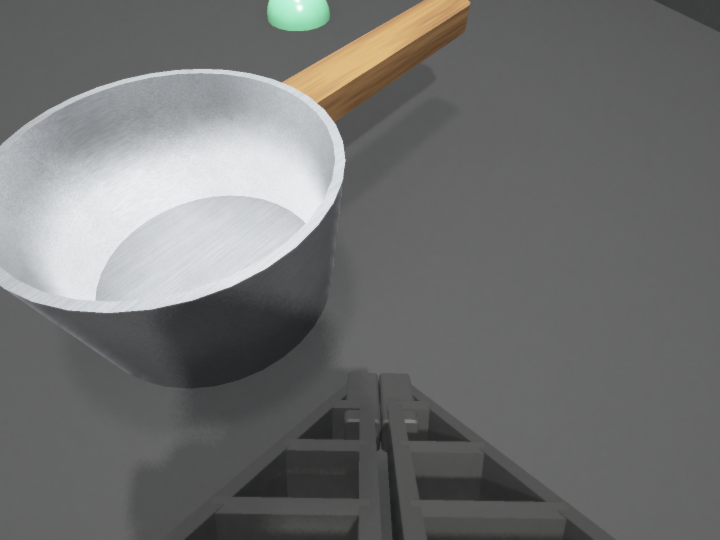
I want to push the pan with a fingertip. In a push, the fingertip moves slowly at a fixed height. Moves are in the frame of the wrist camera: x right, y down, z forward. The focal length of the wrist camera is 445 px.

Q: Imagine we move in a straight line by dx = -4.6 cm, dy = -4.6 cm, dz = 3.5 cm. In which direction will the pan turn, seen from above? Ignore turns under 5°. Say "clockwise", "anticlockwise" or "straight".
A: straight
